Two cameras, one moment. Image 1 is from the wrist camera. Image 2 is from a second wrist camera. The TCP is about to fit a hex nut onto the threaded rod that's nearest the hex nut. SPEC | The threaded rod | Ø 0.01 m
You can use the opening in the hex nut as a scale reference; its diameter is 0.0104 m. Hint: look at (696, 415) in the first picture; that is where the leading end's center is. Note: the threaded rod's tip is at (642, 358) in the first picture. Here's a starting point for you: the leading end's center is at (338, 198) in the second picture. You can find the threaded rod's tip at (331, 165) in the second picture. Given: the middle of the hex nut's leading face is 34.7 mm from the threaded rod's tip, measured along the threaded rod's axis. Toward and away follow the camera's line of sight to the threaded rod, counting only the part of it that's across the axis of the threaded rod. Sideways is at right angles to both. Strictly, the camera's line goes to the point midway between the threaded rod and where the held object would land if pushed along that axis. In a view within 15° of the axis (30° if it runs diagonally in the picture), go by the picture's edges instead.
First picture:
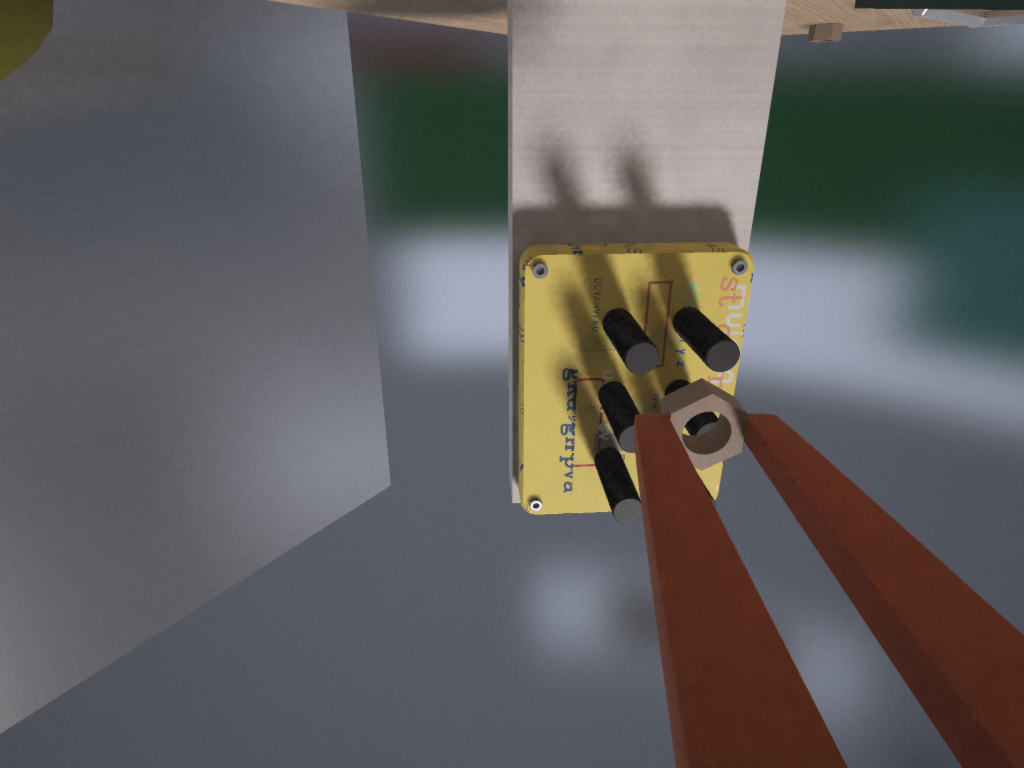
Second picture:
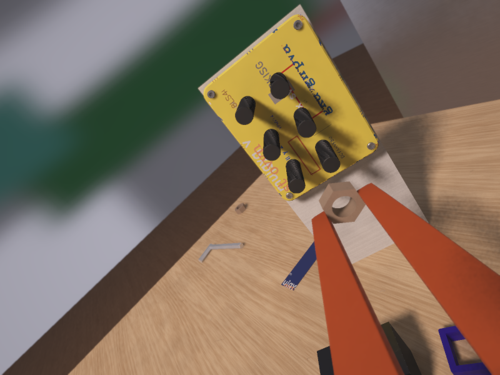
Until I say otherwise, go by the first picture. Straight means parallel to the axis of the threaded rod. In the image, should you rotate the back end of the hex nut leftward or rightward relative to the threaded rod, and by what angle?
Rightward, 4°
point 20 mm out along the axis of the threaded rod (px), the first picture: (662, 388)
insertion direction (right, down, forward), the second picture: [0.05, -0.45, 0.89]
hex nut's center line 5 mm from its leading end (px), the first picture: (702, 425)
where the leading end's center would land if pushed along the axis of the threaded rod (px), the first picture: (654, 358)
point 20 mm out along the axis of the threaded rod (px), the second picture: (338, 180)

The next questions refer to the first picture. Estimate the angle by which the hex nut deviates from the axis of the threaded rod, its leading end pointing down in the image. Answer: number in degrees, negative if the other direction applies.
0
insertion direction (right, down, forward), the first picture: [-0.07, -0.41, 0.91]
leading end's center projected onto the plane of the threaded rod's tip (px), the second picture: (326, 168)
